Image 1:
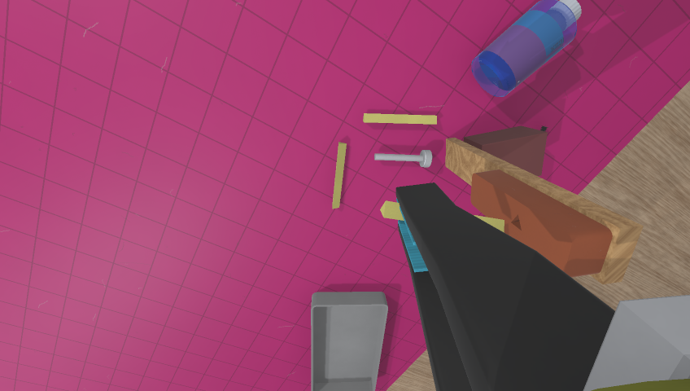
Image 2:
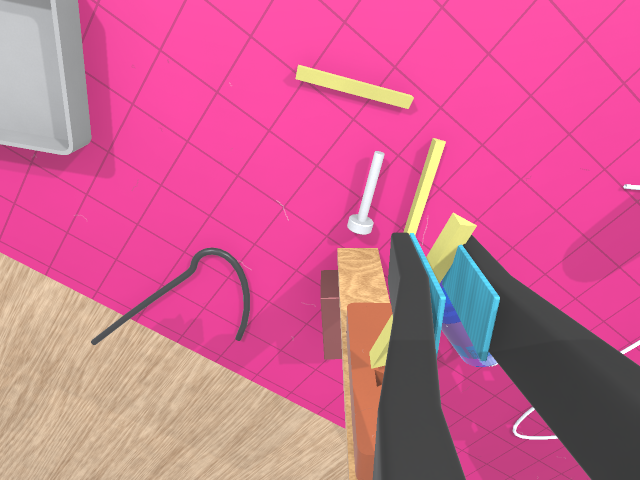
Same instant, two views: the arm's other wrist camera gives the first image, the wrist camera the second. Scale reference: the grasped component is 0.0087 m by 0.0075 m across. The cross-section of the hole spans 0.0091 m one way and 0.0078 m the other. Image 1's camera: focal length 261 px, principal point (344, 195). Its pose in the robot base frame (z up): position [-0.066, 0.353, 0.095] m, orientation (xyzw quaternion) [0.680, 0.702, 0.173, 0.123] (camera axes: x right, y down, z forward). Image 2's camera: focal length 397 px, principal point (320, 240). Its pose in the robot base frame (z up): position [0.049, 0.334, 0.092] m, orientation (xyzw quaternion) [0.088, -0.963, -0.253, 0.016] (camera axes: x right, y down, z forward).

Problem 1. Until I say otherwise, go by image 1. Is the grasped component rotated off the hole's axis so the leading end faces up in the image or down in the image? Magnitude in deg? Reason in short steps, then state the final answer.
Leading end at (500, 227)
50 mm back along its center line: (418, 214)
If it were straight, that would be at (412, 241)
The difference has a component of 24.5 px up in the image
At about 1.86 px/mm, that's 24.5 / 1.86 = 13.2 mm
Its tail end leans asin(13.2 / 50) = 15° that way, so its leading end points down in the image
Final answer: down, 15°

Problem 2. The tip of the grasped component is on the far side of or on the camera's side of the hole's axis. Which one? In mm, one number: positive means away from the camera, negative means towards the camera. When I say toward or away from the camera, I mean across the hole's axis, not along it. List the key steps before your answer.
Image 1: leading end at (500, 227), hole at (516, 222)
Image 2: leading end at (375, 361), hole at (381, 378)
Let g be the gap along the axis, d the offset away from image 1's camera, and s the offset downward in image 1
s ≈ 1.4 mm
In image 1 it looks 8.1 mm out along the axis: 0.85 g + 0.53 d = 8.1
In image 2 it looks -3.0 mm across the axis (right is positive): -0.74 d - 0.67 s = -3.0
Solving: g = 7.8 mm, d = 2.8 mm
Final answer: 2.8

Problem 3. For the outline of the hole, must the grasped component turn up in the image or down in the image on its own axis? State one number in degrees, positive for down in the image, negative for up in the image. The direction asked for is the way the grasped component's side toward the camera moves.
0

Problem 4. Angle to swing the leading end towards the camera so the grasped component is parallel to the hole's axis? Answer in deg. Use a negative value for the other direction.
14

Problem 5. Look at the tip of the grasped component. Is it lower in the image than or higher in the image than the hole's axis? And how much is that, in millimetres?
lower, 1.4 mm
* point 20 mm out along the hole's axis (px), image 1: (480, 228)
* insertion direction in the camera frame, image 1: [0.99, -0.15, 0.00]
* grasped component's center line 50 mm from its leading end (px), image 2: (434, 267)
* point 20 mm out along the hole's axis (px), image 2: (385, 342)
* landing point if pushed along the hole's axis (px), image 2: (374, 375)
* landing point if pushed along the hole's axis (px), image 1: (514, 225)

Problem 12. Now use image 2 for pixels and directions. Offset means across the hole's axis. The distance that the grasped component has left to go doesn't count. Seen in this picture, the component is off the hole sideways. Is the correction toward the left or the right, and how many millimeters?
Toward the right, 3.0 mm

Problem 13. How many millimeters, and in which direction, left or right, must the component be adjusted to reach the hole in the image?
3.0 mm, right
